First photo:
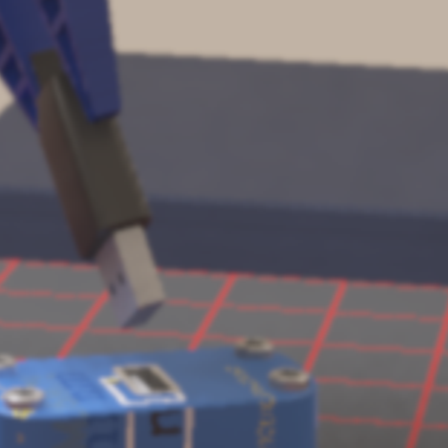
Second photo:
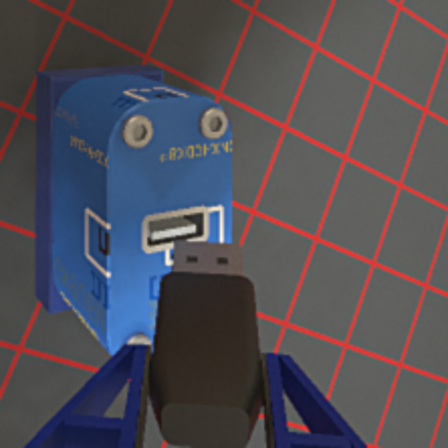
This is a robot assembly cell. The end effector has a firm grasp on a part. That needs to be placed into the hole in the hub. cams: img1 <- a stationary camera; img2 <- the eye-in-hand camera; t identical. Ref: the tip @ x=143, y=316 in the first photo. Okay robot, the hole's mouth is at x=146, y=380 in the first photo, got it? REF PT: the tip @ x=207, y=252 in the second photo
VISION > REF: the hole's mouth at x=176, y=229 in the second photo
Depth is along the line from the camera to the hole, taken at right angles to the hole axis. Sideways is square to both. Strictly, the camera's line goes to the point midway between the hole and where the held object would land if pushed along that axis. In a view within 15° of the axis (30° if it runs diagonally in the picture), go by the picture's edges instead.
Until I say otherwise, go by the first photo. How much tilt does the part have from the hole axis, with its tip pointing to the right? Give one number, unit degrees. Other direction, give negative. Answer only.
20.6
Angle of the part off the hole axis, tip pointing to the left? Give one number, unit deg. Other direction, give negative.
-20.6
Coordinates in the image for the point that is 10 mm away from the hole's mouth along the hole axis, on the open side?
x=147, y=314
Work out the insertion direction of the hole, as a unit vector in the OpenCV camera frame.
[-0.03, 1.00, 0.09]
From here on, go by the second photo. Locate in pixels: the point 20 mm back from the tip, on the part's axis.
x=206, y=330
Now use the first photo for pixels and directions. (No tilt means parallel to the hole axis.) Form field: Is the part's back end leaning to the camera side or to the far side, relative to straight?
The back end leans 27.8° to the far side.
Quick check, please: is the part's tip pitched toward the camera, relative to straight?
Yes
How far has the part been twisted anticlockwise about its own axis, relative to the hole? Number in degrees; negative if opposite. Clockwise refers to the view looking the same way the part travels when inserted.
2.9
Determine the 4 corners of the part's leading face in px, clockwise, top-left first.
x=139, y=308, x=167, y=299, x=147, y=323, x=119, y=331
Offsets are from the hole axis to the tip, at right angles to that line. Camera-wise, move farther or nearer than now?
Farther
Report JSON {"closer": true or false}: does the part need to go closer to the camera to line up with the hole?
{"closer": false}
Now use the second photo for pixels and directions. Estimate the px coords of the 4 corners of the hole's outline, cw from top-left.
x=147, y=221, x=203, y=211, x=203, y=236, x=147, y=247
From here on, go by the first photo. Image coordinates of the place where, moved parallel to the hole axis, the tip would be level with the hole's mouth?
x=141, y=382
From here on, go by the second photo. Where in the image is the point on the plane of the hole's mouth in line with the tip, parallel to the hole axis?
x=179, y=233
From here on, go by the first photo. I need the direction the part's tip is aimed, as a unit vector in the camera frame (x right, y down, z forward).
[0.34, 0.87, -0.35]
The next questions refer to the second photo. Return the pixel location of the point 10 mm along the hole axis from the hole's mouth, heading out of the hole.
x=203, y=247
